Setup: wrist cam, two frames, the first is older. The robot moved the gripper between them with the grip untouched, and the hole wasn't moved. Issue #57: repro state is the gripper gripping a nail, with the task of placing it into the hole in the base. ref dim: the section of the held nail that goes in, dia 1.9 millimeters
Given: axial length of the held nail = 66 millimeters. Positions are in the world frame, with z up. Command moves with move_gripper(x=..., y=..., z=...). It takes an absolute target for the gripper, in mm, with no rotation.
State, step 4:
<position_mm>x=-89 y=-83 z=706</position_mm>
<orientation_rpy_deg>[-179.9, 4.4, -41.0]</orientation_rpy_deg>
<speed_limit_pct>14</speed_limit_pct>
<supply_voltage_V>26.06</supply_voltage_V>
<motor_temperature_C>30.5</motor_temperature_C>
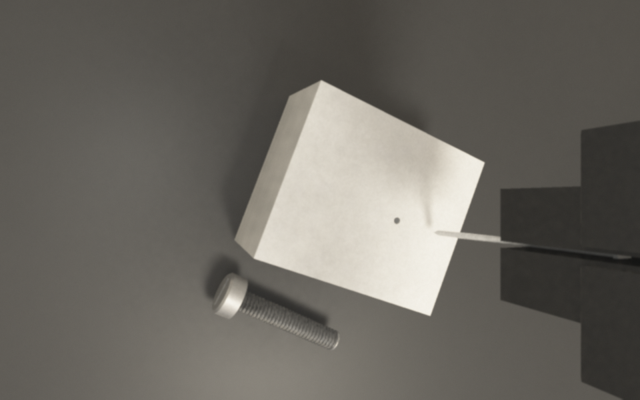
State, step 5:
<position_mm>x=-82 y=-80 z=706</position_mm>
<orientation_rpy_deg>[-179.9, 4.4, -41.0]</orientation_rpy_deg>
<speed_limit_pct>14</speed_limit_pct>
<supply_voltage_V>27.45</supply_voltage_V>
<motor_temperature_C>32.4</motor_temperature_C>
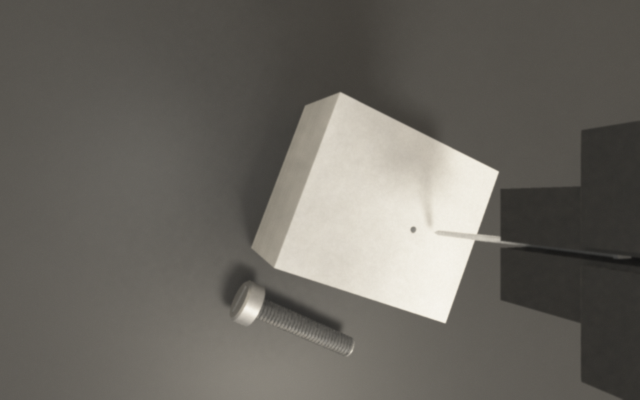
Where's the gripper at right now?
x=-82 y=-80 z=706

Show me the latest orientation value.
[-179.9, 4.4, -41.0]

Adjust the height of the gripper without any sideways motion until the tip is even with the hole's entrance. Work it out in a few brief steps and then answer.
Now at x=-82 y=-80 z=706
Move by x=0 y=0 z=-2
x: -82 + 0 = -82
y: -80 + 0 = -80
z: 706 - 2 = 704
Answer: move_gripper(x=-82, y=-80, z=704)
